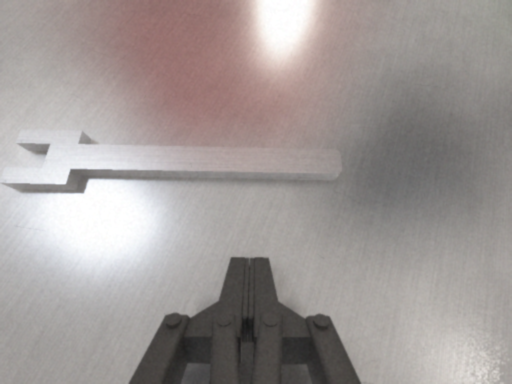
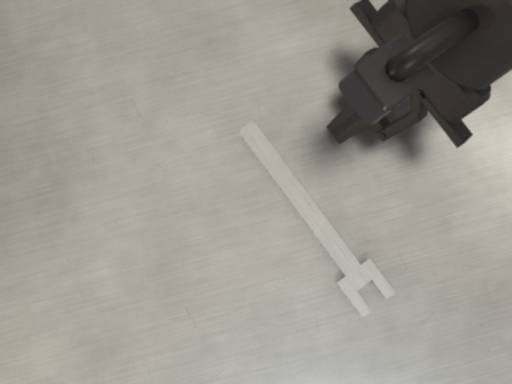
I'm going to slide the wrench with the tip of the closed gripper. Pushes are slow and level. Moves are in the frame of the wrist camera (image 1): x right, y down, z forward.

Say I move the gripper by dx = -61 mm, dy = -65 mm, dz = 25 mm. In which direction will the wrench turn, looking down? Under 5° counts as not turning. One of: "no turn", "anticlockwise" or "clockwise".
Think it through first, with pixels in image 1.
The push goes from (249, 268) to (136, 131).
In image 1, it goes mostly up.
The center of mass is at (163, 161).
The push's line passes through the center of mass.
Pushing up, through the center of mass, slides it with almost no turn.
Answer: no turn

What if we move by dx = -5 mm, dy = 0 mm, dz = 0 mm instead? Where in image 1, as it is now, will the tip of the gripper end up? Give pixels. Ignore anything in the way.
(238, 268)

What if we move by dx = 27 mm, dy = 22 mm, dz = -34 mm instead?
(337, 375)
